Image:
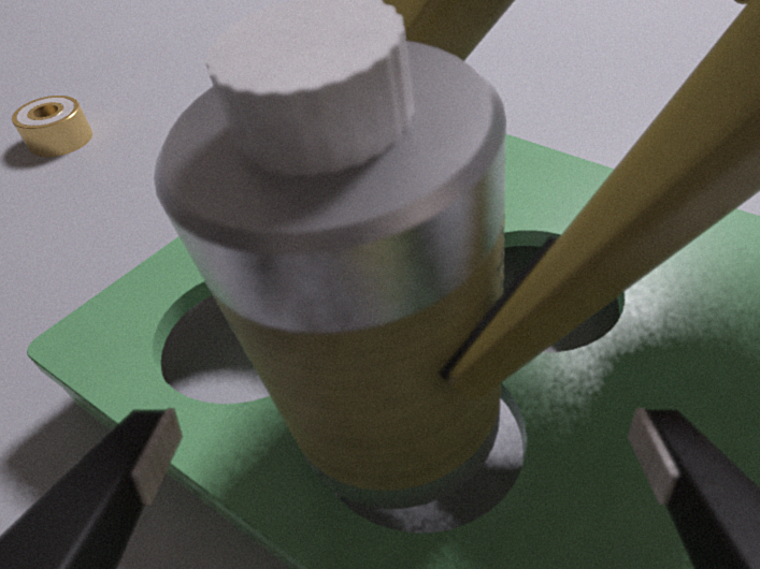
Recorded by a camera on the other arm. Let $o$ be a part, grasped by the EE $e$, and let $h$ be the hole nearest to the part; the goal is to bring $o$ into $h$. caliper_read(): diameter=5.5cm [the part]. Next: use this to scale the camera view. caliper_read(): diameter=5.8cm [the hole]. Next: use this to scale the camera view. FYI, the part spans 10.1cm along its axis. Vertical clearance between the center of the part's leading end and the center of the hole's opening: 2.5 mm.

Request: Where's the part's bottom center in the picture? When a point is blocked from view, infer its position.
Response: [399, 417]
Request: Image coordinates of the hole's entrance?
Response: [420, 431]
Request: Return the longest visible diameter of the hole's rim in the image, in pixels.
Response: 210
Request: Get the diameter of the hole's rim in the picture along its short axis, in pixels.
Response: 181
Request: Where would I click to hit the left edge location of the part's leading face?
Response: [309, 425]
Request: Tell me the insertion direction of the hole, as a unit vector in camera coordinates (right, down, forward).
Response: [0.03, 0.62, 0.79]
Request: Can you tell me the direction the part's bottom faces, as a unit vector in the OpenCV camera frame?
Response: [0.12, 0.59, 0.80]
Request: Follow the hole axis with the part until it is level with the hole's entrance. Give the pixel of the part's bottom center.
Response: [399, 421]
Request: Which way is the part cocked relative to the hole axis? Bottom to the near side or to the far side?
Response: Far side
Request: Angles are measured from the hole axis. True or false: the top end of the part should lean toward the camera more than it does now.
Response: False
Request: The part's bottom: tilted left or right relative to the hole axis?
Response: Right
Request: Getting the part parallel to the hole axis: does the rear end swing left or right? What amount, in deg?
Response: 5 degrees right
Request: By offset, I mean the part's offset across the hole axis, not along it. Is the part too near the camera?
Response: No
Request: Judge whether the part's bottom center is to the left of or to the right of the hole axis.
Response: Left
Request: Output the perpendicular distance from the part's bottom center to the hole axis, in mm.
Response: 6.6
